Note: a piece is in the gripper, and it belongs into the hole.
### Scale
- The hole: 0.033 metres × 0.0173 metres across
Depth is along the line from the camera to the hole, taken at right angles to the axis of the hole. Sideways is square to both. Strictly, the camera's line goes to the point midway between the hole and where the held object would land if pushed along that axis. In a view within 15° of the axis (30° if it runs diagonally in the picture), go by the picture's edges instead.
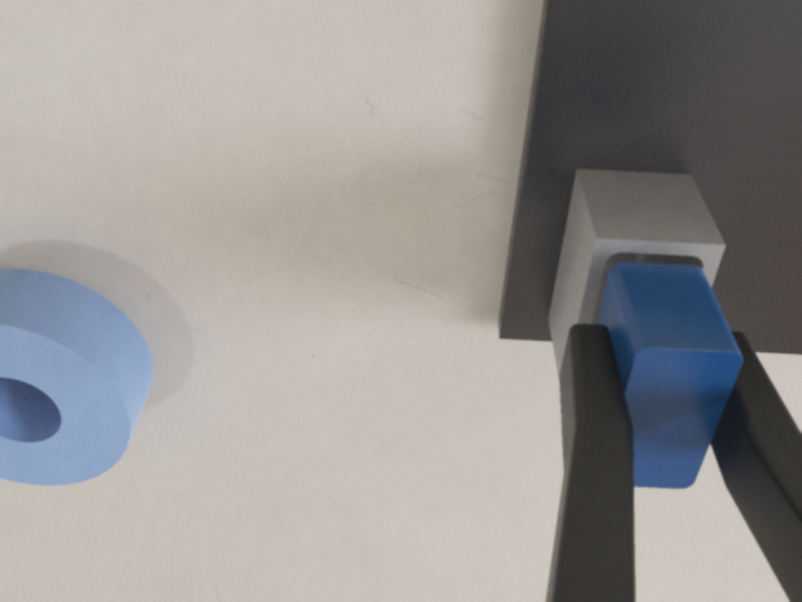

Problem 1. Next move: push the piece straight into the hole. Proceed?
Yes. It's lined up and straight, so push it straight in.
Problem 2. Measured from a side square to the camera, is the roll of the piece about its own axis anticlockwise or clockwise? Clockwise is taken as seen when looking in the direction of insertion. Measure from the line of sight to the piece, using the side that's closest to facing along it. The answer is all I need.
clockwise
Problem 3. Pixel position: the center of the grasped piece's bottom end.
(639, 334)
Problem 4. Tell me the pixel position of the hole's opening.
(637, 326)
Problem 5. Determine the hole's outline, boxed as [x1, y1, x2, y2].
[576, 251, 706, 392]
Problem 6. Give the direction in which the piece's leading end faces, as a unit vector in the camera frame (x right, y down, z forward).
[0.03, -0.61, 0.79]
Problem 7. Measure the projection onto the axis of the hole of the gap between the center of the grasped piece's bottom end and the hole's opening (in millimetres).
2
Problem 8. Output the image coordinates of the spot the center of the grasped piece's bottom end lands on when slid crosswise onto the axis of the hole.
(639, 334)
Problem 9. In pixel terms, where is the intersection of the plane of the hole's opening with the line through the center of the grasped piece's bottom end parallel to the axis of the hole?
(636, 326)
